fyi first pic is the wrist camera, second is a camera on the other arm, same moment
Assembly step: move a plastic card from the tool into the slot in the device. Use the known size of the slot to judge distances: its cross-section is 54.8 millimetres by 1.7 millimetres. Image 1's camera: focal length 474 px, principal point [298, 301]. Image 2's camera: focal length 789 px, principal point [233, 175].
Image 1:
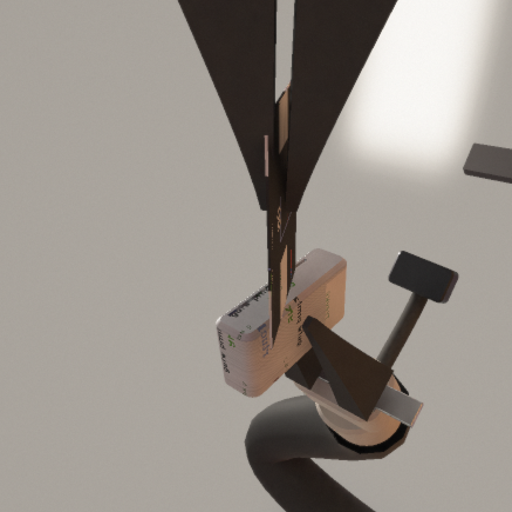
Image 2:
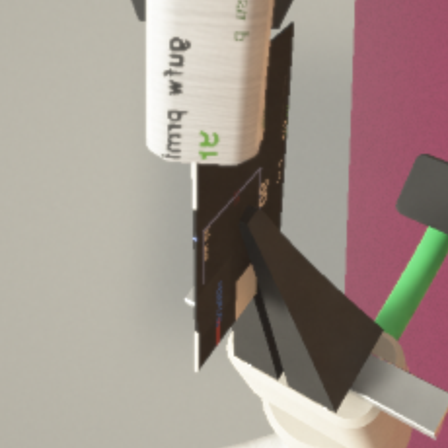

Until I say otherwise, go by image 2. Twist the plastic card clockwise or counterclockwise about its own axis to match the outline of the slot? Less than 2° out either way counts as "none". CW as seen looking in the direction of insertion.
clockwise
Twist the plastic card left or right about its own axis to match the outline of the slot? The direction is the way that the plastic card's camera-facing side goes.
right
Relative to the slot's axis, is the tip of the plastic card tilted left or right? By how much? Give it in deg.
left, 3°
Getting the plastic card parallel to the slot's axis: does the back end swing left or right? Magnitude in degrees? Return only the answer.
left, 3°
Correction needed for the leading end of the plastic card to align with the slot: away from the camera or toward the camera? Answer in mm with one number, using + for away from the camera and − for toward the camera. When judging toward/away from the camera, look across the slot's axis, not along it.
-10.5
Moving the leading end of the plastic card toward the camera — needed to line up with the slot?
yes
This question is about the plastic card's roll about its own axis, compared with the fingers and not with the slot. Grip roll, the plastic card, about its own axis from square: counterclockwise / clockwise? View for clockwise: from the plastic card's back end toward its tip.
clockwise
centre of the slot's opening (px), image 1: [270, 285]
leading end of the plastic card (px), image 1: [284, 305]
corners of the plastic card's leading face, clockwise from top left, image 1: [293, 270], [294, 271], [273, 347], [270, 347]
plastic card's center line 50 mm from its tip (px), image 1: [284, 197]
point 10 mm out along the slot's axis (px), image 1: [269, 266]
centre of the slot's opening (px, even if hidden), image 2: [179, 67]
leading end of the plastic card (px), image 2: [248, 60]
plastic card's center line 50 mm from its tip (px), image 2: [243, 220]
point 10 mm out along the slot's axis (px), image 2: [178, 104]
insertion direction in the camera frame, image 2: [0.07, -0.82, -0.56]
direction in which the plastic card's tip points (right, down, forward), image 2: [0.02, -0.82, -0.57]
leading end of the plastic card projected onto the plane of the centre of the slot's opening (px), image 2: [248, 51]
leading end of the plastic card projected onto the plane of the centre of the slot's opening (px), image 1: [284, 309]
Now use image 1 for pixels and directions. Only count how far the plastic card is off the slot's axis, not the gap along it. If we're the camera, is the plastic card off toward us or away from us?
toward us
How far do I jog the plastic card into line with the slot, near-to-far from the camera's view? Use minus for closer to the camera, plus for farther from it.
+18.6 mm
